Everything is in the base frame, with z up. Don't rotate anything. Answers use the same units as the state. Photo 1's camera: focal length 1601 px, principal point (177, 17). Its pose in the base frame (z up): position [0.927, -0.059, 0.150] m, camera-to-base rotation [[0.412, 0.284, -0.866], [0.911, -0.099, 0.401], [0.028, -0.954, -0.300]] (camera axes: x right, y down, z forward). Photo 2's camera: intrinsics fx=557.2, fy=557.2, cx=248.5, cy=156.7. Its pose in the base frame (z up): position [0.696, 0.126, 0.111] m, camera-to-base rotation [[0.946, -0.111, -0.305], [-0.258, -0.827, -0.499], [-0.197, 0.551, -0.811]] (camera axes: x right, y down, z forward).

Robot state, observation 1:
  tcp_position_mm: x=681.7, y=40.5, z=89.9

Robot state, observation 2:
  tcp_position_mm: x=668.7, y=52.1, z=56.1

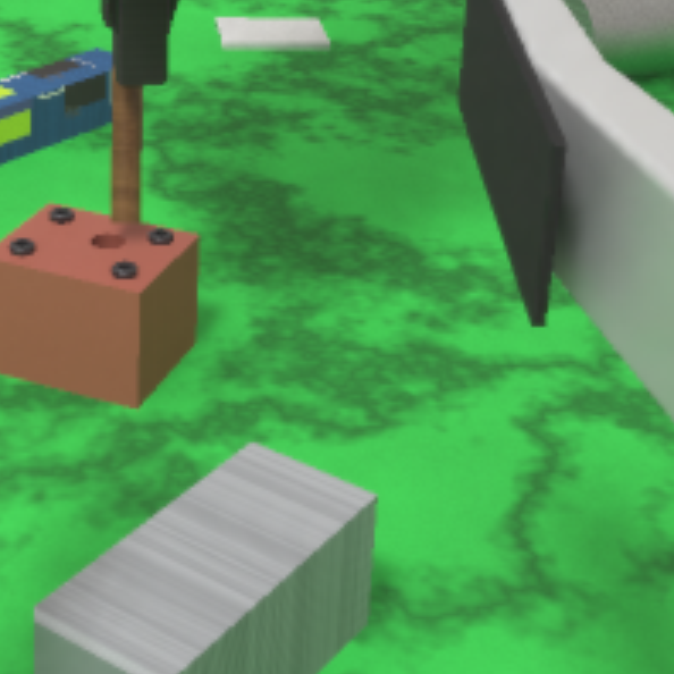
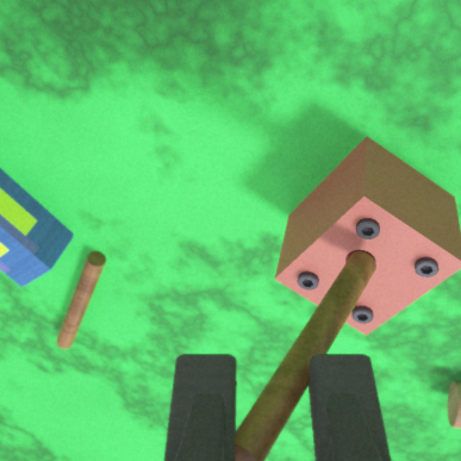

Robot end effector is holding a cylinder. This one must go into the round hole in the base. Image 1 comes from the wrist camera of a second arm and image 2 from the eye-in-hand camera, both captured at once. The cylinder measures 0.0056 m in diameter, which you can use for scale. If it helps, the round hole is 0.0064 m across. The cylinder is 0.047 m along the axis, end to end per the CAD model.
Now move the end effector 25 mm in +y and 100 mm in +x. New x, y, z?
x=768.7, y=77.1, z=56.1
